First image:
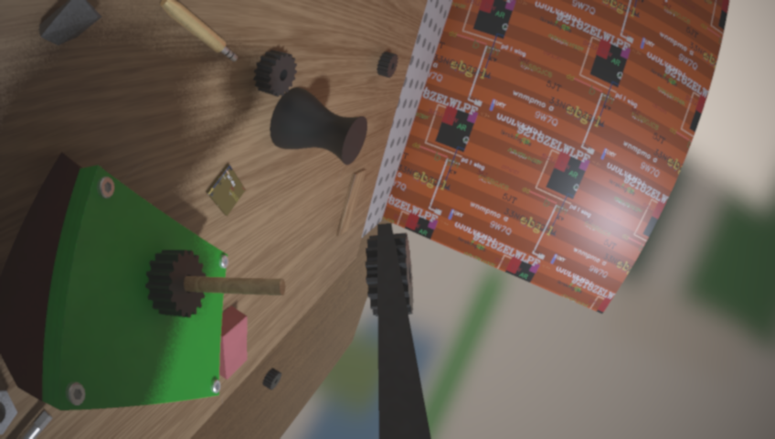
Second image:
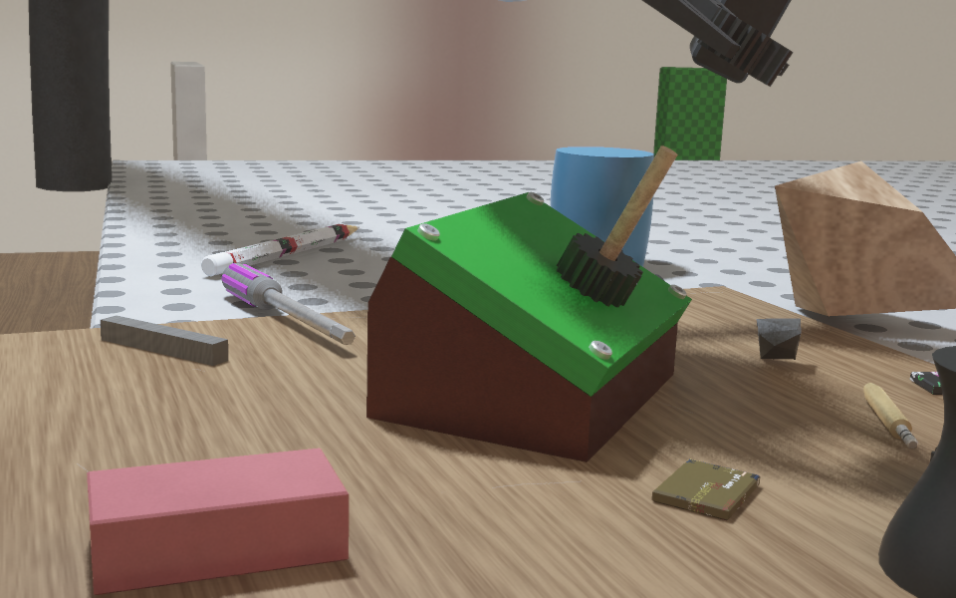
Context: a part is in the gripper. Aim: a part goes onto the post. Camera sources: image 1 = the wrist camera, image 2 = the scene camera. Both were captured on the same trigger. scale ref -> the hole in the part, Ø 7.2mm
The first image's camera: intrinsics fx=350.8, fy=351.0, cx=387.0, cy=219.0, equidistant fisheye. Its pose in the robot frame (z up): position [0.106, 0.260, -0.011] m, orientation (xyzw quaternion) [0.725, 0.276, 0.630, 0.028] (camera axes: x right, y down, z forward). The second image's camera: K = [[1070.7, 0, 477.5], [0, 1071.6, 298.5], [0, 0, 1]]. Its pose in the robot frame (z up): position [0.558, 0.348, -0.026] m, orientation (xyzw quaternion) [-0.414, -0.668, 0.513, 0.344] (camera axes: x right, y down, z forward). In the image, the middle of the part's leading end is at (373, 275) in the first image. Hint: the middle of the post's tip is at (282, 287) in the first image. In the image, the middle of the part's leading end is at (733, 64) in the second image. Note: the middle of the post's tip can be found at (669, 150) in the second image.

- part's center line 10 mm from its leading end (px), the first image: (403, 273)
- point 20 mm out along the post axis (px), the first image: (338, 287)
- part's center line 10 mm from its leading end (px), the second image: (752, 35)
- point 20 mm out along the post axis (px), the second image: (701, 95)
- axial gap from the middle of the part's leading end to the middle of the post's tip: 32.3 mm
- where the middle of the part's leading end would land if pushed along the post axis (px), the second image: (680, 154)
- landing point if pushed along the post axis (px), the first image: (279, 276)
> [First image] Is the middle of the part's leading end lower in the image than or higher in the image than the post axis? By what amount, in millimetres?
3.7 mm higher
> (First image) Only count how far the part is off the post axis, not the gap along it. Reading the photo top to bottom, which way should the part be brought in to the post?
Toward the bottom
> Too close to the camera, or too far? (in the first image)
Too close.
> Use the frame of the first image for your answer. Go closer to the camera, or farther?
Farther.
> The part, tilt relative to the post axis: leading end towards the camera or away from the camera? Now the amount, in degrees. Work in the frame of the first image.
4° away
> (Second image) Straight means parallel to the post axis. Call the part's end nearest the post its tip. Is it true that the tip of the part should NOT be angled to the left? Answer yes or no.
yes
